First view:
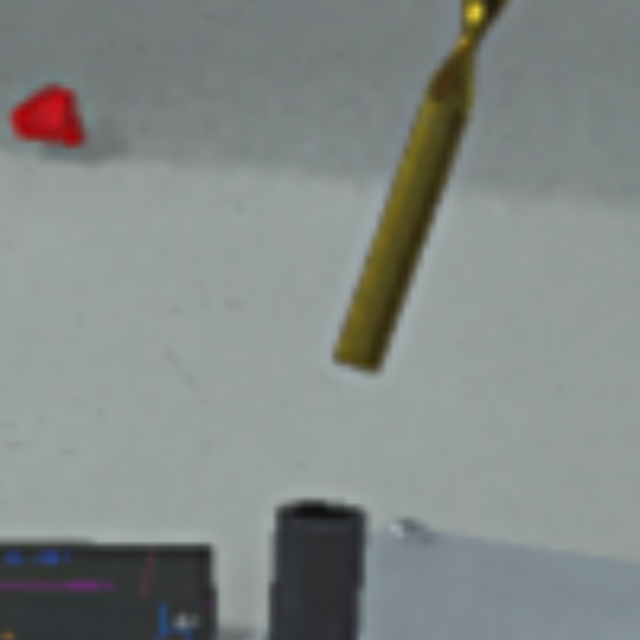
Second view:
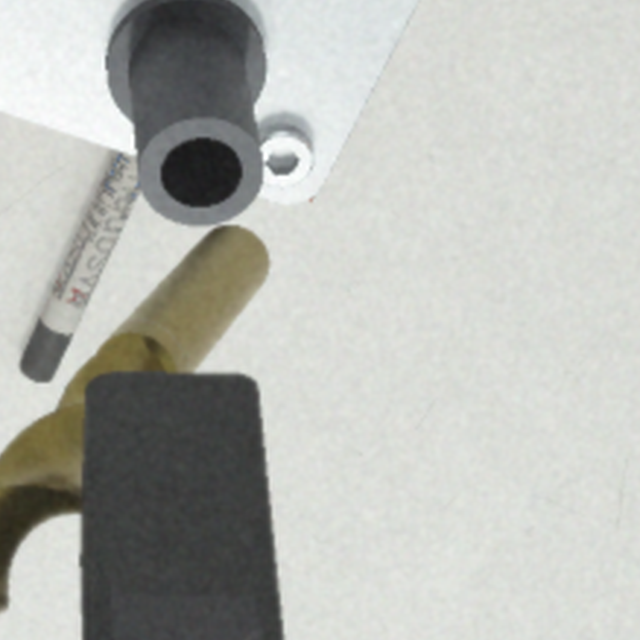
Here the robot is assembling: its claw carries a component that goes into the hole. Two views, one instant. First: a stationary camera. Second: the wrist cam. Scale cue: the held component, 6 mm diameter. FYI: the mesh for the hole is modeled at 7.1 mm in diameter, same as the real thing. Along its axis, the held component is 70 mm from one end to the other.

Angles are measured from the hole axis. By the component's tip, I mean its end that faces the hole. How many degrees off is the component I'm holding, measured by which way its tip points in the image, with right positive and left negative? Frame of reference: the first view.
-15.4°
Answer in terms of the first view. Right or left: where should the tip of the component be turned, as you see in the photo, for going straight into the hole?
right
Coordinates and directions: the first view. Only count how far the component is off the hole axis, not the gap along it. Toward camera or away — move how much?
1.0 mm away from the camera.
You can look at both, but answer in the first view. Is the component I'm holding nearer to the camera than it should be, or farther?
It's nearer than it should be.
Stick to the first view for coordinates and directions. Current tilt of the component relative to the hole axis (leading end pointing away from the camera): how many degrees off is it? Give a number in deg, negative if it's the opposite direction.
-19.7
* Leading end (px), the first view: (354, 368)
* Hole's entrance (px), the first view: (321, 513)
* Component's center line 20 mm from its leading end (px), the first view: (413, 201)
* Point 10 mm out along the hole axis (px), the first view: (327, 430)
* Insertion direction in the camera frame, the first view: [-0.06, 0.93, 0.37]
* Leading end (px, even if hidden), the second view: (234, 259)
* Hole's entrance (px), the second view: (201, 172)
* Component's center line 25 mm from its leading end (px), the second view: (156, 350)
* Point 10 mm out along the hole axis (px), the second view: (210, 235)
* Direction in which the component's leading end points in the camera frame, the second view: [0.33, -0.17, 0.93]
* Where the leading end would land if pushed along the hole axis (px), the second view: (216, 147)
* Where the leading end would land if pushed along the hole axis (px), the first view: (344, 517)
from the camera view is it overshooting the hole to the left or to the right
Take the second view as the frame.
to the right
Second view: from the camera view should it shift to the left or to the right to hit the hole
to the left
